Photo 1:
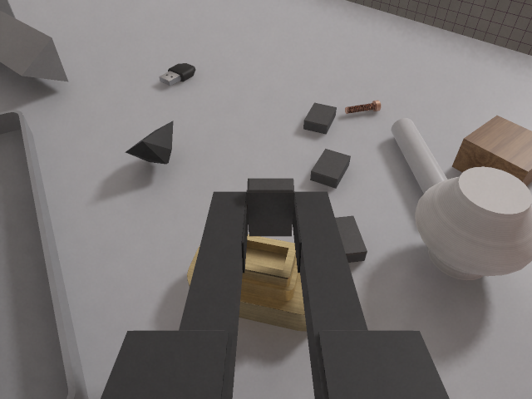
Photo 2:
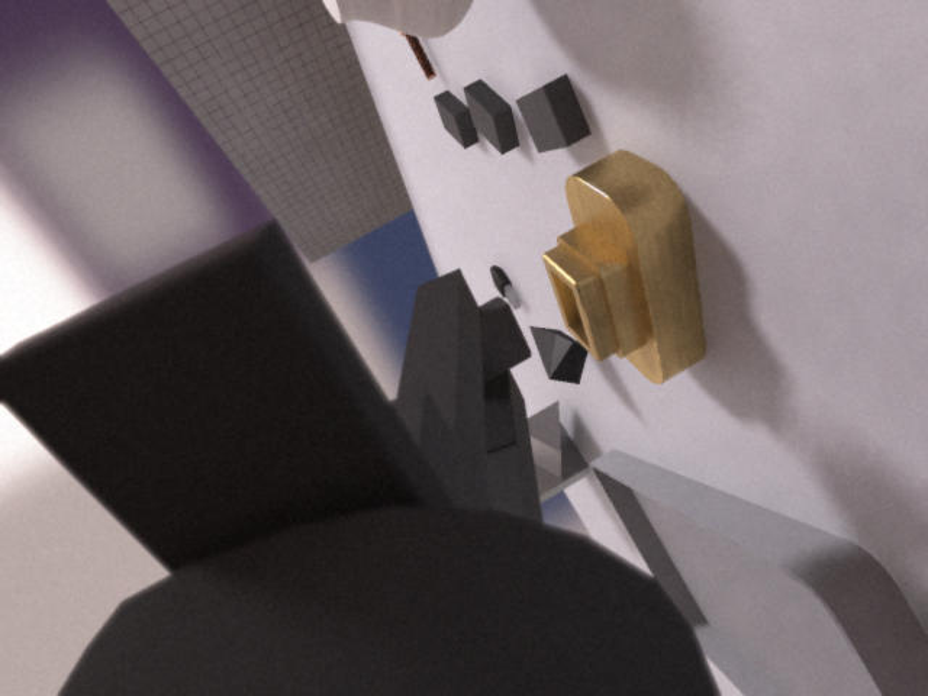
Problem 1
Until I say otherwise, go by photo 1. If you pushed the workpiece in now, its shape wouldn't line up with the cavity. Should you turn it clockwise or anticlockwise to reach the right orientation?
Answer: Turn it clockwise.
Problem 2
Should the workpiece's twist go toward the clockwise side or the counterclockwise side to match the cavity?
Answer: clockwise
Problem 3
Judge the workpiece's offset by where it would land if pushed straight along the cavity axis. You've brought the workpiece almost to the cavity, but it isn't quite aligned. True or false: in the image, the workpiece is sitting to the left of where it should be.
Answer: False
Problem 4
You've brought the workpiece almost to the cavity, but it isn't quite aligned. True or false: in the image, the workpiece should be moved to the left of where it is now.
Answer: True
